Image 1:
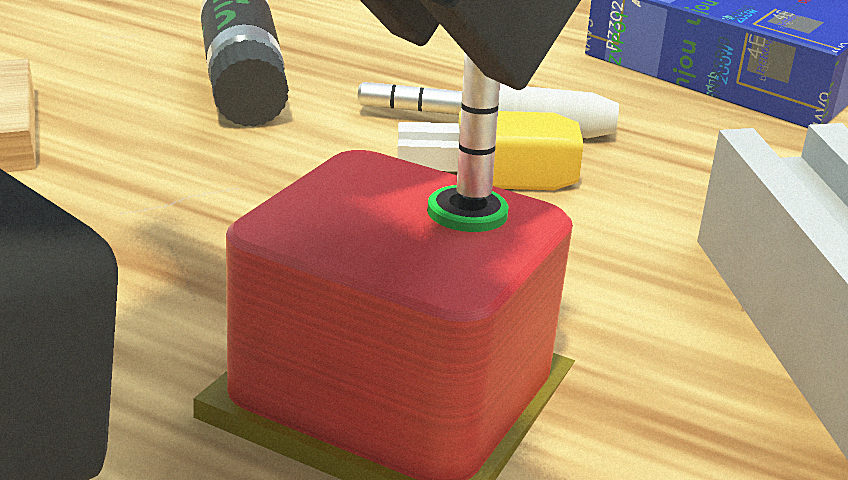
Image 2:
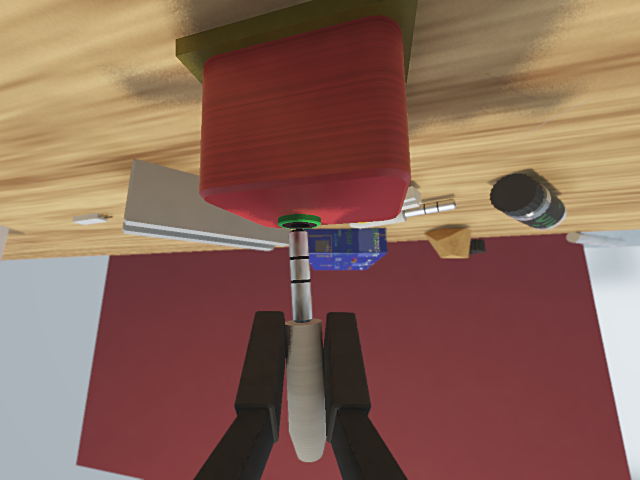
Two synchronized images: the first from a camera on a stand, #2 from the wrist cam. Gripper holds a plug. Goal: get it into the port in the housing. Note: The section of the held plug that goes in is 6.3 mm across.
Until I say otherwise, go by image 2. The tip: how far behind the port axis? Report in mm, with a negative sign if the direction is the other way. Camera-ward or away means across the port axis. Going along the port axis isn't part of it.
0.5
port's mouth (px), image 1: (468, 201)
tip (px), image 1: (473, 194)
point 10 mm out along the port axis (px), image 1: (473, 151)
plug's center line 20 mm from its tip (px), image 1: (481, 88)
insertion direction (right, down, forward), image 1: [-0.07, 0.87, 0.49]
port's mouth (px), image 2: (299, 225)
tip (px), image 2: (297, 230)
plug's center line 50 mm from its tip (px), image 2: (306, 387)
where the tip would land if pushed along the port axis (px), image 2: (297, 225)
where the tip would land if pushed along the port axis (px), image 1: (473, 202)
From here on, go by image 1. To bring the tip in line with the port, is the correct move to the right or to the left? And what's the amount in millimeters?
left, 0.8 mm
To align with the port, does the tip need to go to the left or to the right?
left
